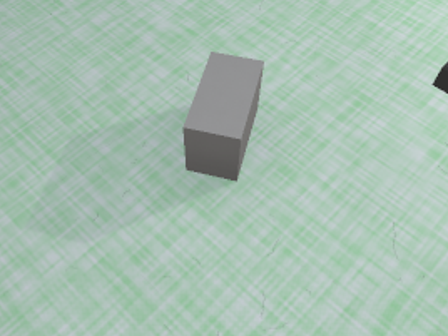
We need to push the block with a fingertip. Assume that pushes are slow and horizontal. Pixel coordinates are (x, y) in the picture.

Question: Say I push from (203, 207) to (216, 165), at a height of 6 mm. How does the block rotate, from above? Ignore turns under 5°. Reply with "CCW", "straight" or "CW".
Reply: straight
